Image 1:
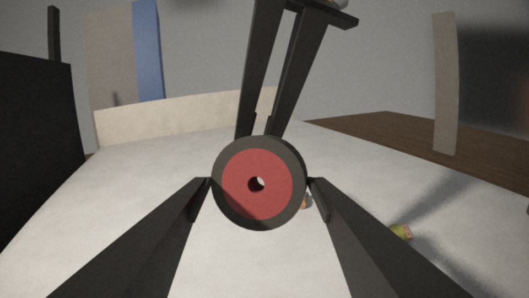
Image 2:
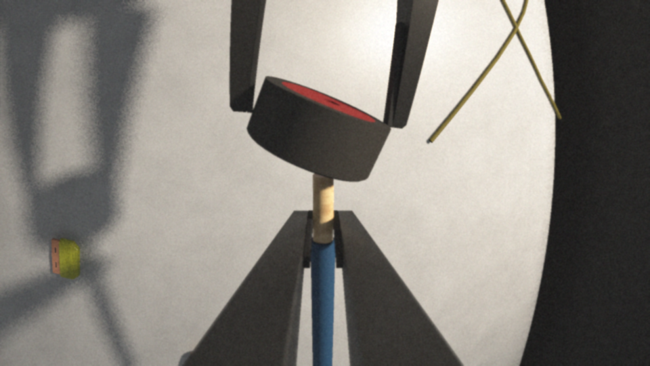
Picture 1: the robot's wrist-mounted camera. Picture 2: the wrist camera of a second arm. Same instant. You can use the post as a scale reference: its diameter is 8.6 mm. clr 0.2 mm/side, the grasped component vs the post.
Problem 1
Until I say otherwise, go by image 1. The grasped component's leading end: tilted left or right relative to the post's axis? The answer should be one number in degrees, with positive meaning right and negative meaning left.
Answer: 16.3
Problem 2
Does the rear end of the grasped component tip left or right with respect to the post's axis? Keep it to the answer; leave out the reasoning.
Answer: left
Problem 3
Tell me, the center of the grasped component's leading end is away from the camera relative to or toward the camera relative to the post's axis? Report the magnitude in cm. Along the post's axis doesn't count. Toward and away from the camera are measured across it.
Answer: away, 0.3 cm
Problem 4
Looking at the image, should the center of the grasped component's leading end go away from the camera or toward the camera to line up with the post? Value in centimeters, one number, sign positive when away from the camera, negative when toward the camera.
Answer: -0.3
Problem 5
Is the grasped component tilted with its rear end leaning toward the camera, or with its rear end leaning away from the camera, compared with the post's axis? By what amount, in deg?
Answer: toward, 16.0°
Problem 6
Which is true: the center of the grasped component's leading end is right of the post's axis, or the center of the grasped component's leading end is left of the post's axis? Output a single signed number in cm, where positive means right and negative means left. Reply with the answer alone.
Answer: 0.5
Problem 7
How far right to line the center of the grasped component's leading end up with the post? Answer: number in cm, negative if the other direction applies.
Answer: -0.5
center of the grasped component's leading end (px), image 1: [264, 177]
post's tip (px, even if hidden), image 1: [253, 171]
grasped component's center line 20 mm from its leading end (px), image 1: [256, 184]
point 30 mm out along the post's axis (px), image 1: [258, 190]
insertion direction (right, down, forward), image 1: [-0.13, -0.24, 0.96]
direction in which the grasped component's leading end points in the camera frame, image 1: [0.23, -0.07, 0.97]
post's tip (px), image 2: [323, 175]
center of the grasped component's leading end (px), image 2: [308, 150]
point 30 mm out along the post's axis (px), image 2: [323, 99]
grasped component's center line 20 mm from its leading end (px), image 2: [328, 103]
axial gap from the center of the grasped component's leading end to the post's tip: 1.0 cm
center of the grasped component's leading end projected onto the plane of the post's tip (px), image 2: [308, 175]
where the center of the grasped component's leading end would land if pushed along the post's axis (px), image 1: [262, 172]
